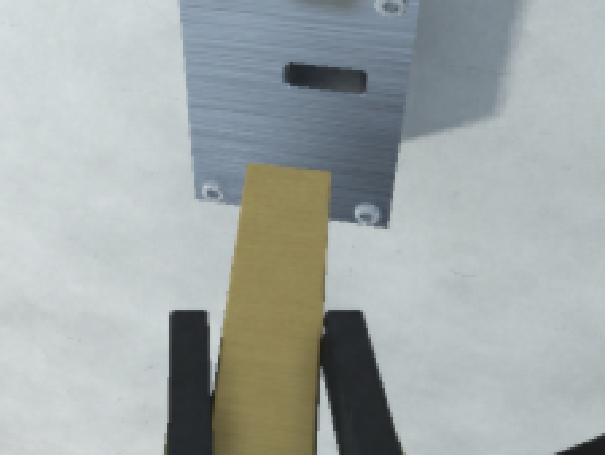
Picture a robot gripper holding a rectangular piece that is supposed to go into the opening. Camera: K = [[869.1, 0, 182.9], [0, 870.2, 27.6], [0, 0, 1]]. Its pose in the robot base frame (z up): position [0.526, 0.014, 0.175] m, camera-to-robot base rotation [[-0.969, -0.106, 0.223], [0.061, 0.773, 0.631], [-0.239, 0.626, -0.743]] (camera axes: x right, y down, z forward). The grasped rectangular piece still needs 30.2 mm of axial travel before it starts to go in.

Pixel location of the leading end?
(288, 177)
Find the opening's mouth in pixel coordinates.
(325, 79)
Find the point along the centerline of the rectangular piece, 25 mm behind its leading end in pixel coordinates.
(277, 284)
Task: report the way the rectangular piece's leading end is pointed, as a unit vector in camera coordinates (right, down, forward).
[0.17, -0.63, 0.76]
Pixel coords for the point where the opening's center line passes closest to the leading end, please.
(307, 182)
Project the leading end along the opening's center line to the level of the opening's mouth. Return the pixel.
(308, 75)
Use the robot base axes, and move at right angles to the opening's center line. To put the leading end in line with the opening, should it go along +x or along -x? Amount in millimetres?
-x, 4 mm
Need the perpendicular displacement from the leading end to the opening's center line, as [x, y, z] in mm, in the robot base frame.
[-3.9, 0.7, 0.0]
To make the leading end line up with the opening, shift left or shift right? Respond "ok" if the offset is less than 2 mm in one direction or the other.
right
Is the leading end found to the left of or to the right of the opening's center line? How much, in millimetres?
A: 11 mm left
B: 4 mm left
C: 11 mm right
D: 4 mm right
B
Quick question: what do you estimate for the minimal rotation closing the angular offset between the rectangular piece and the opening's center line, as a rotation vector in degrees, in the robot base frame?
[0, 4, 0]
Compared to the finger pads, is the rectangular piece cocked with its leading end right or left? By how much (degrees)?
right, 10°
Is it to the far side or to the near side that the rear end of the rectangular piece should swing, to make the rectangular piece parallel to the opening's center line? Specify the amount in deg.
0°
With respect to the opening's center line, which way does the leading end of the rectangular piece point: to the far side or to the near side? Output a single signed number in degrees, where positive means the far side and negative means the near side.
0
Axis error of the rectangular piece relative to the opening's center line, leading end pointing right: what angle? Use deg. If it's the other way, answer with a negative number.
-4
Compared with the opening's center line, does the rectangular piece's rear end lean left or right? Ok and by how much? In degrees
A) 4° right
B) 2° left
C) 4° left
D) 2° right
A
